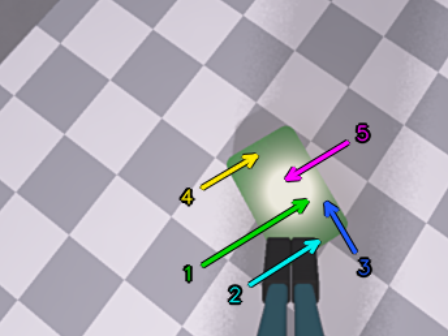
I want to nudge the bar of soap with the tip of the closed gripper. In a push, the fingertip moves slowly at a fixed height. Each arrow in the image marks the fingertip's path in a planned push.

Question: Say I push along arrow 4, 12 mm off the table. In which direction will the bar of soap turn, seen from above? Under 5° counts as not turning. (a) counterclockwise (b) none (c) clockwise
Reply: c
